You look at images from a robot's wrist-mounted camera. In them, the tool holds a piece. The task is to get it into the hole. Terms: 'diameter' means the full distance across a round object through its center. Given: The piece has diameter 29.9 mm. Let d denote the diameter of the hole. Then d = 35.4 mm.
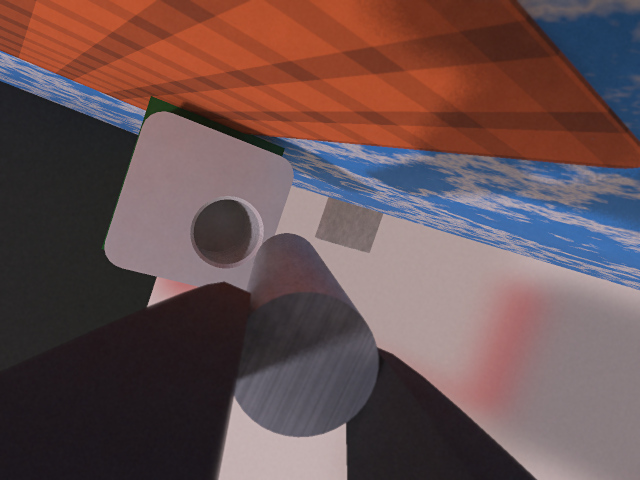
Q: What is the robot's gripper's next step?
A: Swing the piece's back end 16° right and 4° down in the image, pivoting on its tip. Shift the piece 18.3 mm left and 9.4 mm up in the image. Then guide it straight in.
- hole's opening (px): (228, 232)
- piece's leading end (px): (286, 265)
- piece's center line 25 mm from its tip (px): (288, 275)
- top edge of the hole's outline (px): (226, 199)
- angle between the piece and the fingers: 8°
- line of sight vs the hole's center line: 14°
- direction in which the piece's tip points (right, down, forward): [-0.10, -0.11, 0.99]
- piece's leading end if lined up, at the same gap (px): (247, 248)
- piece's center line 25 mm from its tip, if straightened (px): (305, 278)
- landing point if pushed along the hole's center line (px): (261, 247)
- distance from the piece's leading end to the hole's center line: 20.6 mm
